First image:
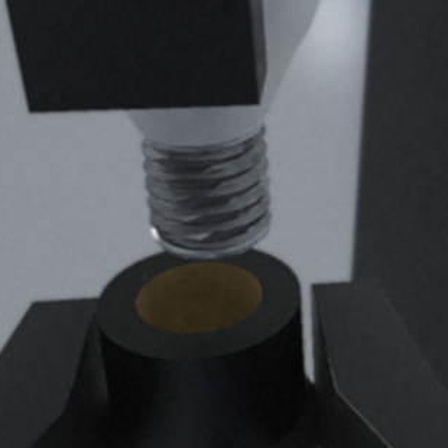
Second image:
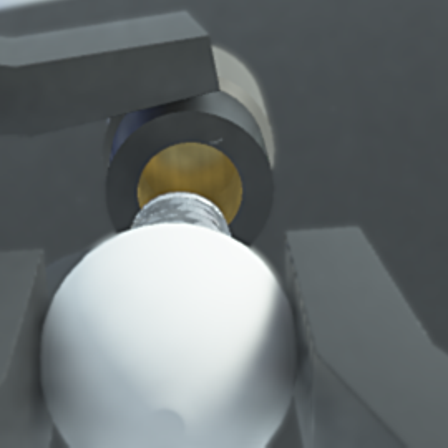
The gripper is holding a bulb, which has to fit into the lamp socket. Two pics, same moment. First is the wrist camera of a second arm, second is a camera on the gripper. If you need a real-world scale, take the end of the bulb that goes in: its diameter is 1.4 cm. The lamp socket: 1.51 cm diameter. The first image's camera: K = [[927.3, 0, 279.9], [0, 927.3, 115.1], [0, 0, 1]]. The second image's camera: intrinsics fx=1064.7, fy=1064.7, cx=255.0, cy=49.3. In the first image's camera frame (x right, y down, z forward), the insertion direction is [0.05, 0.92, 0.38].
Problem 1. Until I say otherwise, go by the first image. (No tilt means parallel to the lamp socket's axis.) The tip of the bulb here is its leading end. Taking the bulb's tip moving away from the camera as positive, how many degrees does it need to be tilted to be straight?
-2°
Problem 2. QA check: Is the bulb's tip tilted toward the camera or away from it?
The tip is tilted 2° away from the camera.
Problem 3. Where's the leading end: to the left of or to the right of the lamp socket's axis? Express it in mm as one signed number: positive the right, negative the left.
+2.2
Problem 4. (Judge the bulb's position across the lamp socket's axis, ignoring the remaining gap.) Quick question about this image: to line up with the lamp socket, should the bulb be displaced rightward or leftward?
It should be displaced leftward.
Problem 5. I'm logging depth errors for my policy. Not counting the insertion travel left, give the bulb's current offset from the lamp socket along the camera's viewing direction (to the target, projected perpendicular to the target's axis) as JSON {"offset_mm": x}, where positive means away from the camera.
{"offset_mm": -2.1}
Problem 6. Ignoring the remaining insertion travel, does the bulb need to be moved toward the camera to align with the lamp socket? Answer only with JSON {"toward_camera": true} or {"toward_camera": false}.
{"toward_camera": false}
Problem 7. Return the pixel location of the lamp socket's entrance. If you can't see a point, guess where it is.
(199, 295)
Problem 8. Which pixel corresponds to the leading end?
(212, 228)
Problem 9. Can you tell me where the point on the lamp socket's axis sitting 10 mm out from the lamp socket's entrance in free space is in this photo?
(191, 222)
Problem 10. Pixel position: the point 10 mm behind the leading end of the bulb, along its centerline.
(204, 150)
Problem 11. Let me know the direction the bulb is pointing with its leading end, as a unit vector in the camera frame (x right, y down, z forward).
[0.05, 0.91, 0.42]
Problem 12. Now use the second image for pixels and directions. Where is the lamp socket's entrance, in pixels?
(190, 192)
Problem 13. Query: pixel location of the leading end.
(180, 237)
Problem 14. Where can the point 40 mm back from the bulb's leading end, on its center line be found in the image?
(166, 400)
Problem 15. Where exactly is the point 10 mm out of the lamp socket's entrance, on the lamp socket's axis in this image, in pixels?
(191, 219)
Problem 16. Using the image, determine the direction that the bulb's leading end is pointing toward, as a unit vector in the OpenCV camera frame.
[-0.03, -0.24, 0.97]
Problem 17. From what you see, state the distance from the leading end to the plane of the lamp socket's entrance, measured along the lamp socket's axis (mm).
10.0 mm
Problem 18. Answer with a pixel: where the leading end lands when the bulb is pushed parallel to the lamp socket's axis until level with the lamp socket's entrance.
(179, 209)
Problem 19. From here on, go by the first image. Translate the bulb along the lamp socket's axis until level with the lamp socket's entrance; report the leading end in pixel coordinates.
(219, 303)
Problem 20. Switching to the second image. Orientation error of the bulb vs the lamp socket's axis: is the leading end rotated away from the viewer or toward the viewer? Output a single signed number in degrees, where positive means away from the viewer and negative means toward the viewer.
0
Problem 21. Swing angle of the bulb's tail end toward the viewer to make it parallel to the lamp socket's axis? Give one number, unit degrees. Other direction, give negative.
0
